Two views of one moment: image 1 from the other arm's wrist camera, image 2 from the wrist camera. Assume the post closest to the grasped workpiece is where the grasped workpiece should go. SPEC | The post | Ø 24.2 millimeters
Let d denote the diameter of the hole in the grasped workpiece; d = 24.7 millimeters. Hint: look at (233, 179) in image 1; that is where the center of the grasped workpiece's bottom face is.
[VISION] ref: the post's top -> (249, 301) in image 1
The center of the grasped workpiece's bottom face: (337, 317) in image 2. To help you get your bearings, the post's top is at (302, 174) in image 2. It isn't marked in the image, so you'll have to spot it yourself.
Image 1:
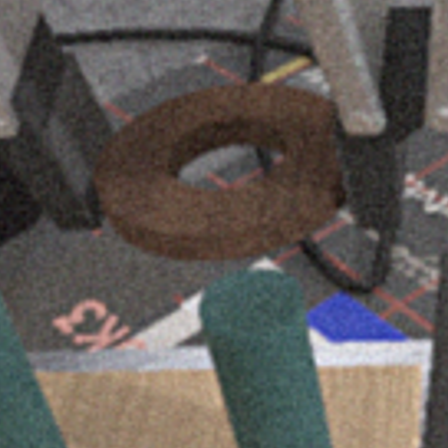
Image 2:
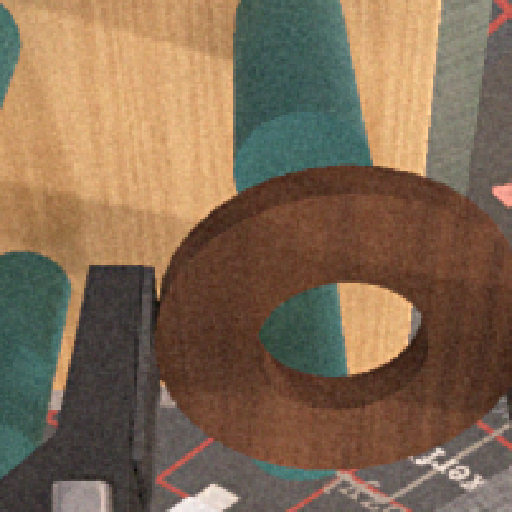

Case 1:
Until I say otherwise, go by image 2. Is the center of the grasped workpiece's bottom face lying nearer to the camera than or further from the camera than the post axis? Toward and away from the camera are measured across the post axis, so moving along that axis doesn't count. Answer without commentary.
further

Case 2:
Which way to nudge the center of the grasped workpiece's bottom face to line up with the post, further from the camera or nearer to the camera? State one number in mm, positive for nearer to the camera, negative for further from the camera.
1.9
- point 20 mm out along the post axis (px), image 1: (233, 234)
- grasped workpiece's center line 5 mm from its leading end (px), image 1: (228, 160)
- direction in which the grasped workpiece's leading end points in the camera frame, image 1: [0.06, 0.73, 0.68]
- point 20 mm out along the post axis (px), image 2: (309, 244)
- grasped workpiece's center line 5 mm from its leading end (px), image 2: (340, 340)
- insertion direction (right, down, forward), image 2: [0.00, -0.66, 0.75]
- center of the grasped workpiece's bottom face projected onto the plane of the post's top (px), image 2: (321, 181)
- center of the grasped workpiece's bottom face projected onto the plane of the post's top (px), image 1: (263, 306)

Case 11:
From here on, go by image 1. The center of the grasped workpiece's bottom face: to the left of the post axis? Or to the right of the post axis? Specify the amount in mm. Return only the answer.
right, 2.7 mm
